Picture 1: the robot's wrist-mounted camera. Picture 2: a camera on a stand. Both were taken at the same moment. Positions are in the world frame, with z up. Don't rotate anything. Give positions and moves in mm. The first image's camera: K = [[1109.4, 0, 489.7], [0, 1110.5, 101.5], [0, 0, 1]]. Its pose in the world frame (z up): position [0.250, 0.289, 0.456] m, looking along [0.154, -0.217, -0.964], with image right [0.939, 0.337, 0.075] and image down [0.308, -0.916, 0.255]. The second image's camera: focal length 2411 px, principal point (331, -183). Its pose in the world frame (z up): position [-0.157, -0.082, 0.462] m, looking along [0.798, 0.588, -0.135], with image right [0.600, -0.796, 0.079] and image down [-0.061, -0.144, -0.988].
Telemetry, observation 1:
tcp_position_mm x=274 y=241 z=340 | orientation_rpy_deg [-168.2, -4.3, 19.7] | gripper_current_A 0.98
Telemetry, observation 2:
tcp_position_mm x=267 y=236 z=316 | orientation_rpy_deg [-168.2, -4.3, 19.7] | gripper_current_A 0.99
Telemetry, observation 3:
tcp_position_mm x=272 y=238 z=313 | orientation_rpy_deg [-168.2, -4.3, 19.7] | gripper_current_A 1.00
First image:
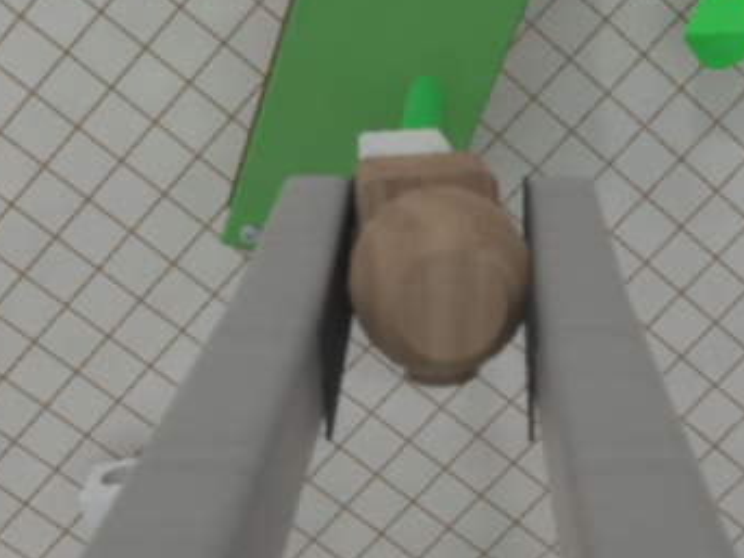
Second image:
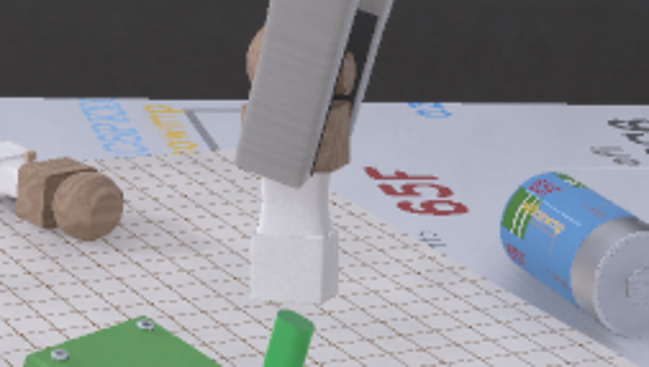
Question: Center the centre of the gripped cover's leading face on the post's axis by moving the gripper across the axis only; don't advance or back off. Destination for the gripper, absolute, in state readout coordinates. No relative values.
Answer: x=274 y=237 z=313

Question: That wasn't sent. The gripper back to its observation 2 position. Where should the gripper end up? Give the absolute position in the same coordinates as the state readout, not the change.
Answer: x=267 y=236 z=316
